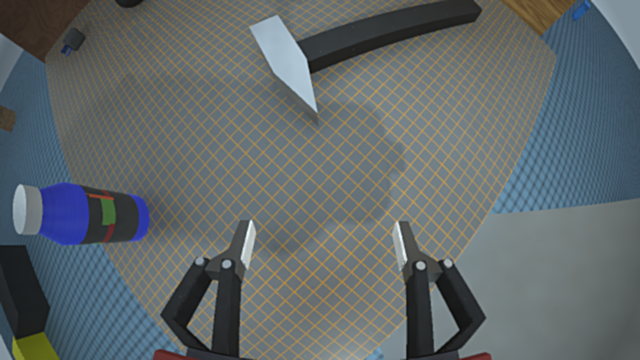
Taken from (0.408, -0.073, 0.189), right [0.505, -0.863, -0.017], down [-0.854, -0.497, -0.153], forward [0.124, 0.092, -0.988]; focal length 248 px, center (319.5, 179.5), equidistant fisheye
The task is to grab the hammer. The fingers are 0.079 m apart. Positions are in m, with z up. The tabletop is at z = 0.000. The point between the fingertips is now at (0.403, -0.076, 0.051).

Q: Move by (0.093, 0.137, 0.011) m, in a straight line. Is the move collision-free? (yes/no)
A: yes
